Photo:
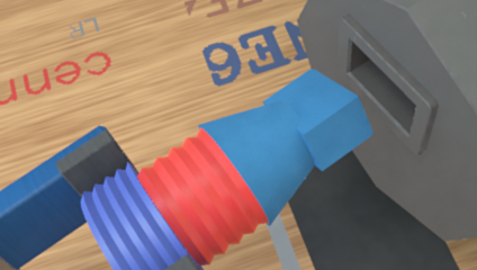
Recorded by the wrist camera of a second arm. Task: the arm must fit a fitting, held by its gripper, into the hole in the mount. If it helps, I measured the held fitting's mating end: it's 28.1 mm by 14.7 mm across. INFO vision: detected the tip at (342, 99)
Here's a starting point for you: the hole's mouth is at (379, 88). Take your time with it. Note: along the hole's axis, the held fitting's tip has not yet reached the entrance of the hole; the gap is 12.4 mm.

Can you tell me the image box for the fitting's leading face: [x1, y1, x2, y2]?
[313, 68, 373, 131]

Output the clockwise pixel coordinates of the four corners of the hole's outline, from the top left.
(350, 40), (414, 105), (407, 135), (348, 73)

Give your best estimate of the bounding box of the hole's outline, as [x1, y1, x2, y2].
[348, 40, 414, 135]

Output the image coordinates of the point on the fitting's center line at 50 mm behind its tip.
(210, 191)

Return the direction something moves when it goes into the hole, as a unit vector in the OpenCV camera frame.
[0.82, -0.53, 0.23]

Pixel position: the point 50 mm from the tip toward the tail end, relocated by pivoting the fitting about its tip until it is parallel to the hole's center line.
(207, 184)

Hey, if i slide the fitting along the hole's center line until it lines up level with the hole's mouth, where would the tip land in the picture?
(373, 79)

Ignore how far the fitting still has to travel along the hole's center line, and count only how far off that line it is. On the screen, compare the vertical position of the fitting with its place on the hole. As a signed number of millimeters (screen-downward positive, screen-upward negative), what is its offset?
-3 mm

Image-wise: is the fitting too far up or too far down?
Too far up

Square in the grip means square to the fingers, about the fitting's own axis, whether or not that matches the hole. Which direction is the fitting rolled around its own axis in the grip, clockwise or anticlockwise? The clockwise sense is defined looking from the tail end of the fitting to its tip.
anticlockwise

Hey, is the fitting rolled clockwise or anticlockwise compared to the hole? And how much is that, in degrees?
anticlockwise, 29°

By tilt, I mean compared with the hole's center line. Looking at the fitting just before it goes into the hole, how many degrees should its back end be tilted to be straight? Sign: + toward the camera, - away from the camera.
+5°

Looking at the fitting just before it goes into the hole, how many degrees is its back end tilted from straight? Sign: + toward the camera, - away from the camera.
-5°
